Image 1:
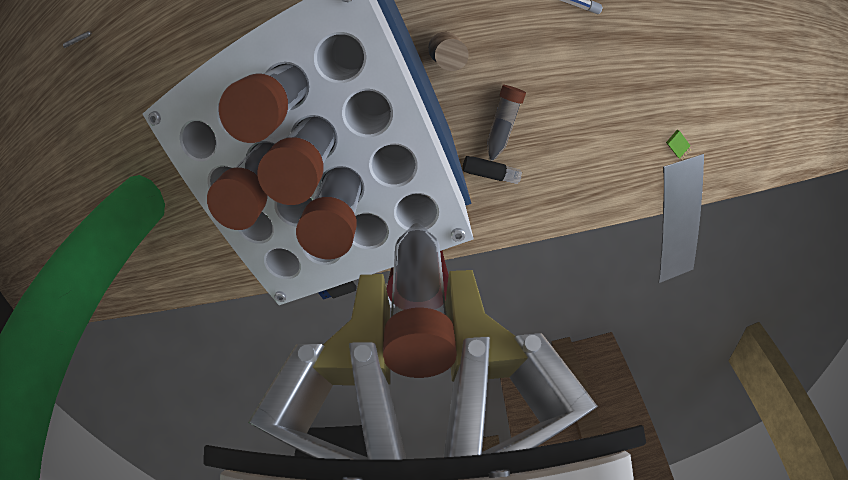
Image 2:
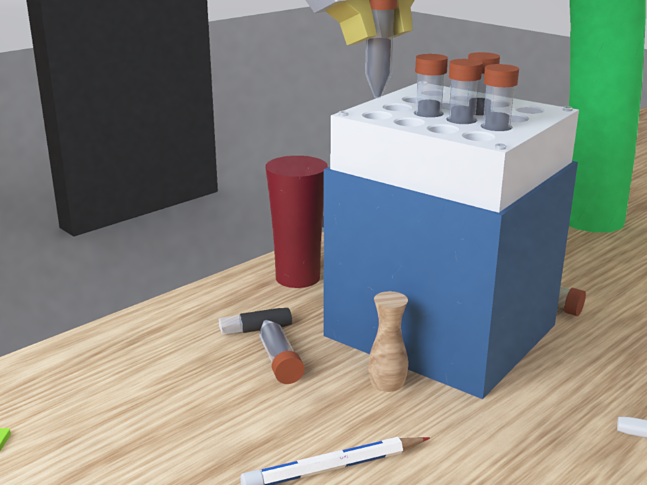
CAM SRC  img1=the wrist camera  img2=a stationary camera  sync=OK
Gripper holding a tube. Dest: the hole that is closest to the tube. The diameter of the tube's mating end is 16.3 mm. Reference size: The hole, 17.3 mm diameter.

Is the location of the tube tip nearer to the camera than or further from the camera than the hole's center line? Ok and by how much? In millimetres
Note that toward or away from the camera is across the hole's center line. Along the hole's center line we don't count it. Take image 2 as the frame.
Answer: 0.1 mm nearer
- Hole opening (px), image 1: [416, 212]
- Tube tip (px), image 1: [416, 227]
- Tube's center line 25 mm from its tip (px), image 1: [417, 266]
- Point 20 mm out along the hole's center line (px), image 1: [417, 239]
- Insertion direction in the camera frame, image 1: [-0.03, -0.57, 0.82]
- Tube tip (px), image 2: [377, 97]
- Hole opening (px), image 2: [376, 115]
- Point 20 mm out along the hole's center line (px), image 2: [377, 83]
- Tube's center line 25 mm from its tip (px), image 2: [378, 57]
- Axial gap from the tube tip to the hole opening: 11.4 mm
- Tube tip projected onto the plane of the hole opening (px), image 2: [377, 115]
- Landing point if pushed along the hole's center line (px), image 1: [416, 212]
